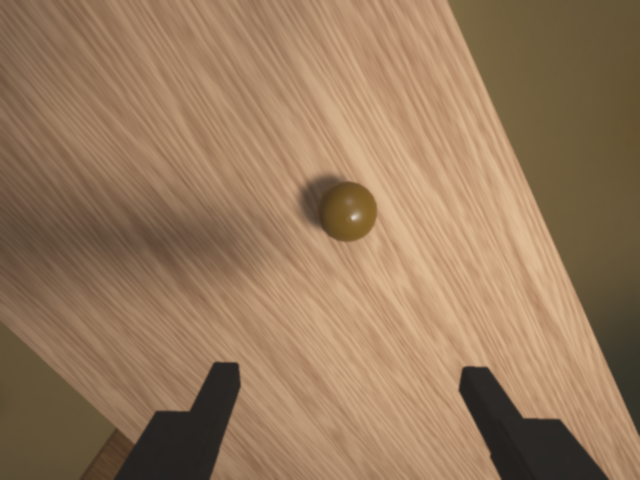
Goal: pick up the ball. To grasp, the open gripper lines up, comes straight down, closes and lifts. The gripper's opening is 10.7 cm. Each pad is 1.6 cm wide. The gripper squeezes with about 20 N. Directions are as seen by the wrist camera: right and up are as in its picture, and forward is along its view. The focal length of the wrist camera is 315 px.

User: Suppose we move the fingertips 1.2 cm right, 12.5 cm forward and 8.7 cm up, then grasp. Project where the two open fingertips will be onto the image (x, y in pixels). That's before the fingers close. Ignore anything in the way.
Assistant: (290, 216) and (410, 217)

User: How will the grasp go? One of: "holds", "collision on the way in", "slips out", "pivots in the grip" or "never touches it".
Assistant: slips out

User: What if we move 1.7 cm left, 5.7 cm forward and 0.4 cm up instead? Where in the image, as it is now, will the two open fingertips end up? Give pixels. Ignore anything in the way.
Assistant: (237, 330) and (396, 333)

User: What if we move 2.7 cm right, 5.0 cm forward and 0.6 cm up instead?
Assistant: (301, 331) and (466, 334)
